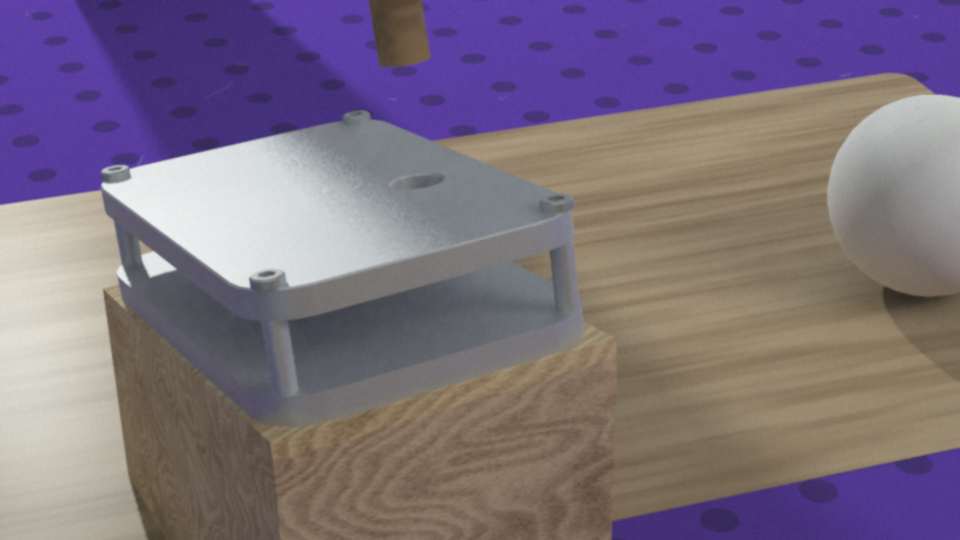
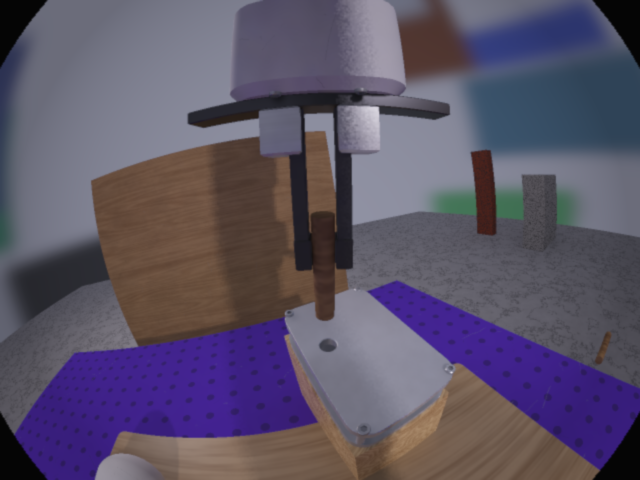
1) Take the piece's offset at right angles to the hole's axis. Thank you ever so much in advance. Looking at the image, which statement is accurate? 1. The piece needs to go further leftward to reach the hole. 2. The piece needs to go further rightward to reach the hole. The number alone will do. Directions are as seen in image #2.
2

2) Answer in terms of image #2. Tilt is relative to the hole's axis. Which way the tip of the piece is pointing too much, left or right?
It points too much to the left.
